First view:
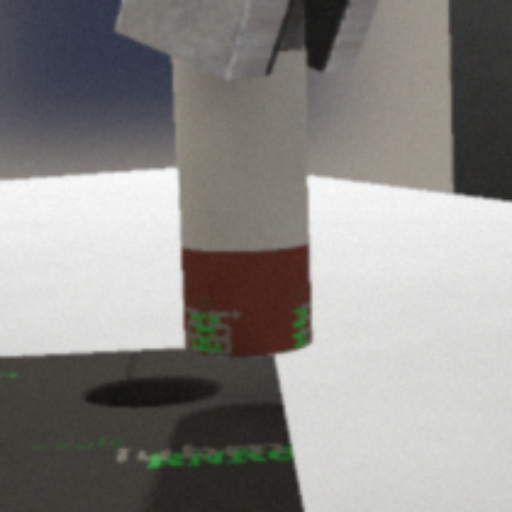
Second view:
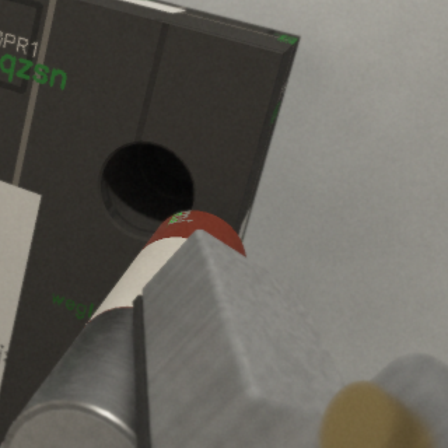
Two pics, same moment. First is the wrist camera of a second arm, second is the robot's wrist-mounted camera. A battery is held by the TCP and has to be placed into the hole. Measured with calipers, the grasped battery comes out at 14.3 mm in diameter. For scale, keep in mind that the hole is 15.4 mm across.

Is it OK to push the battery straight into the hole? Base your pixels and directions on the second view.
No. Move the battery 9.7 mm left and 7.3 mm toward the top of the picture. Then push it straight in.
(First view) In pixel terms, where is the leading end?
(248, 345)
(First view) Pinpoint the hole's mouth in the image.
(152, 391)
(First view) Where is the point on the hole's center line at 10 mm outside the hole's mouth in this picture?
(147, 305)
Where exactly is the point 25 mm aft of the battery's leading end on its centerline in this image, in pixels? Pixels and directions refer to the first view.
(241, 119)
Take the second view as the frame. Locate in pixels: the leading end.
(198, 256)
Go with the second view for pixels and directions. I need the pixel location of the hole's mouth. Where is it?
(145, 191)
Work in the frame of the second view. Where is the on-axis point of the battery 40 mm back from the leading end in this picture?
(115, 413)
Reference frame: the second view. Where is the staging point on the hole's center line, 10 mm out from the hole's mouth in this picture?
(126, 210)
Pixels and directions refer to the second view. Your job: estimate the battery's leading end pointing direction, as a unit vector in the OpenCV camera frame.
[0.32, -0.14, 0.94]
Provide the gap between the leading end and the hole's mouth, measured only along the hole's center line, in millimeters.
5.6 mm
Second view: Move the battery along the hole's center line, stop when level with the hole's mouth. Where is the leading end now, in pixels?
(205, 243)
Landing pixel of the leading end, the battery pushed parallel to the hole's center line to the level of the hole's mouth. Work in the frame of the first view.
(251, 395)
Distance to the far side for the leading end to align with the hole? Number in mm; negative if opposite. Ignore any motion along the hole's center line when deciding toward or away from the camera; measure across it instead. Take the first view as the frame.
5.1
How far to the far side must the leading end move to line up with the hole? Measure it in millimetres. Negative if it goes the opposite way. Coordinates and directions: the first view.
5.1
